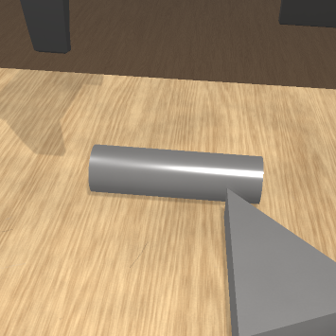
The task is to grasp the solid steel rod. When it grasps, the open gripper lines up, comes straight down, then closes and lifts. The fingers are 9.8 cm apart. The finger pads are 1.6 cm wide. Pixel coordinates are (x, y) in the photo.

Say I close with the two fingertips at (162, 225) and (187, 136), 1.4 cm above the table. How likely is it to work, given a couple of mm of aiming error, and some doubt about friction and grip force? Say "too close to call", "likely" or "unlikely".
likely
